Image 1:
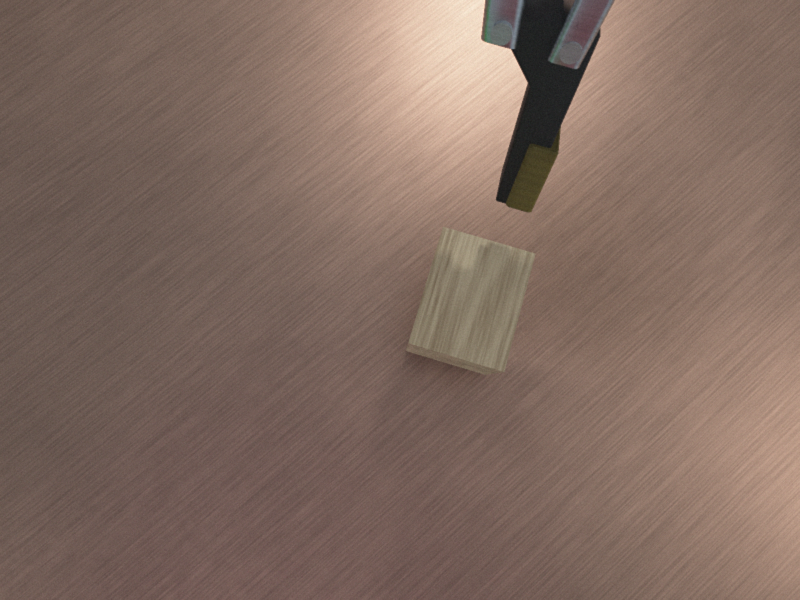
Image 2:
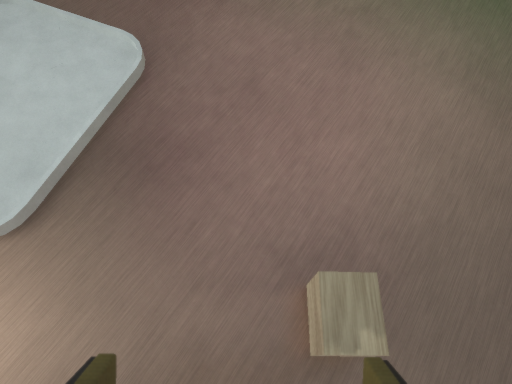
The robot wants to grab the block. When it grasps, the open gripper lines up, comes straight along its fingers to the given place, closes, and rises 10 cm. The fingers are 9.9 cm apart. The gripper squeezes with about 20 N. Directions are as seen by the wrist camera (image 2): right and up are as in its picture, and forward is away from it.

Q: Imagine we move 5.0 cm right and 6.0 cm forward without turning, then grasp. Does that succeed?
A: Yes

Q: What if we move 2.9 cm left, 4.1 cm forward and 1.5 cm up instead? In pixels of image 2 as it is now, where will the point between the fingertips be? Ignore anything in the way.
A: (188, 305)

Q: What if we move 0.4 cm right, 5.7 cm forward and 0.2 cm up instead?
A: (251, 318)

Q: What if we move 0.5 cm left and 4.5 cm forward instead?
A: (236, 330)
